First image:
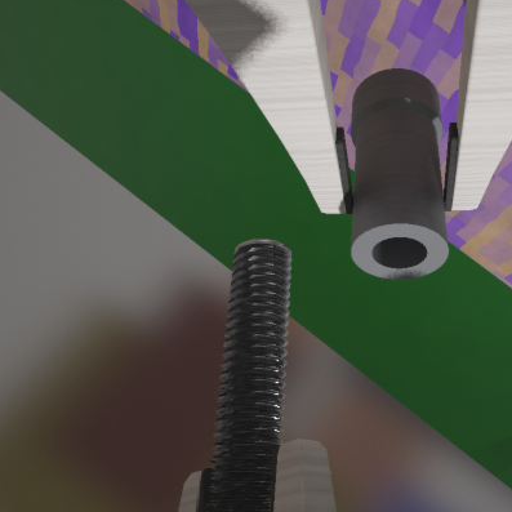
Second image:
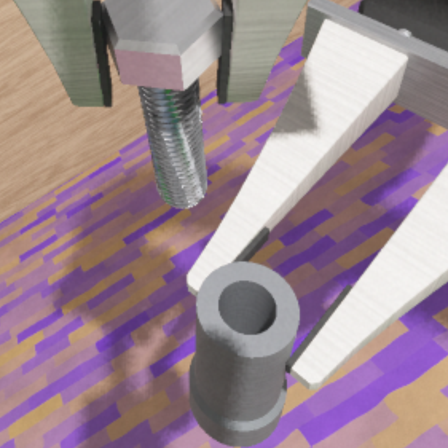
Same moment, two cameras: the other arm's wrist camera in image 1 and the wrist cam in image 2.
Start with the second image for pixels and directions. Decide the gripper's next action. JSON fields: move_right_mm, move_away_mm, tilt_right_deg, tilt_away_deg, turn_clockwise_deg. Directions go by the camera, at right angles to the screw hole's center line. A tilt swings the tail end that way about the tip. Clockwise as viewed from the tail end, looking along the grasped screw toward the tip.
{"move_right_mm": 15.9, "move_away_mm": -25.2, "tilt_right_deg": 3, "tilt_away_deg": 8, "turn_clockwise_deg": 0}

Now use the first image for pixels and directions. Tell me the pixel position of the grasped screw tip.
(263, 251)

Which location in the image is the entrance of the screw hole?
(399, 253)

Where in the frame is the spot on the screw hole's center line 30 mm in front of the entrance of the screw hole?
(403, 386)

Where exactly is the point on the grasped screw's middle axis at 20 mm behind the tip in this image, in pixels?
(255, 348)

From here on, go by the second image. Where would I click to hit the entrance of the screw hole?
(247, 307)

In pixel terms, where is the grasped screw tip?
(182, 187)

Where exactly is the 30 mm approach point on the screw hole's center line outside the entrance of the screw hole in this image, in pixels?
(258, 229)

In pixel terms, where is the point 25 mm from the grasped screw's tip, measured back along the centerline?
(174, 129)

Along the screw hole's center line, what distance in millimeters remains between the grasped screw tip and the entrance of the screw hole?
7 mm

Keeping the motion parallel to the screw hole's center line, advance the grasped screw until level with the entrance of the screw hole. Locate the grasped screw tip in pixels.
(182, 203)

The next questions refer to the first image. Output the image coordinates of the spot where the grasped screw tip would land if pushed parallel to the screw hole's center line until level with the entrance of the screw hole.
(267, 226)
